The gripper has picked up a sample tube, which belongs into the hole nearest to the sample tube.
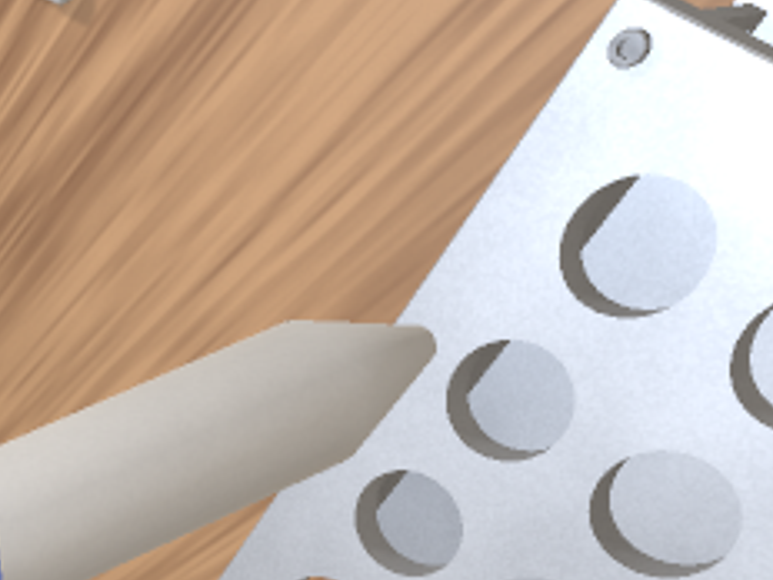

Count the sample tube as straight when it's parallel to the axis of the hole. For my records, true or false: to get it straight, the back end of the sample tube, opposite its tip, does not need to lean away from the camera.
True
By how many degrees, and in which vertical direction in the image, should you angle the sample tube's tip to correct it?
4° down
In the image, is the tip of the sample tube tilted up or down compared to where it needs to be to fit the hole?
up
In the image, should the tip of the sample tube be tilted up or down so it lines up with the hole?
down
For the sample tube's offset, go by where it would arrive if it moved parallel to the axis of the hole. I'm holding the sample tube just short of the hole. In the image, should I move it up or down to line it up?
up
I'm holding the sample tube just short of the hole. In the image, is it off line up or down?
down
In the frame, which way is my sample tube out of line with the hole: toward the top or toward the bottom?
bottom
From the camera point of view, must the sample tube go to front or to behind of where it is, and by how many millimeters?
To front, 3.9 mm
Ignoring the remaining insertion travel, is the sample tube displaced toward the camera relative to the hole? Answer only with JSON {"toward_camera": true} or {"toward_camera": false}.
{"toward_camera": false}
